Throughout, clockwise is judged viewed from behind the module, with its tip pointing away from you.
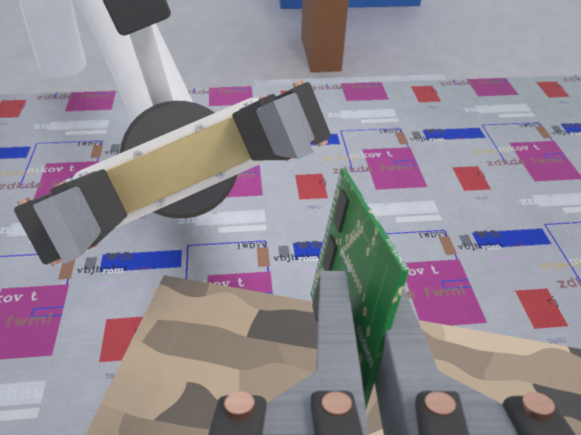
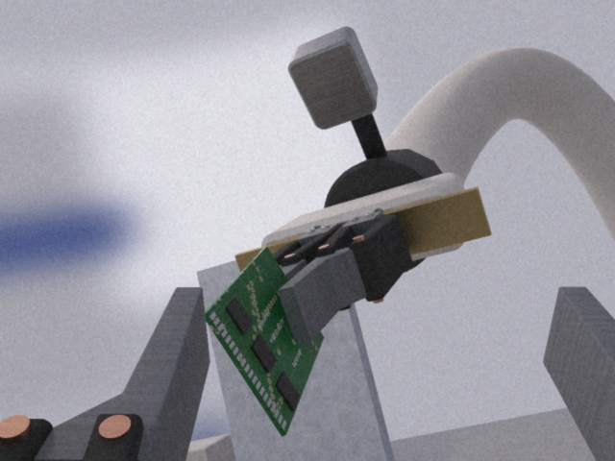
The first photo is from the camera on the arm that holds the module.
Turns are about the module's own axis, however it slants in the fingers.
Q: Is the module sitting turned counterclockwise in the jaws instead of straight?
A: no
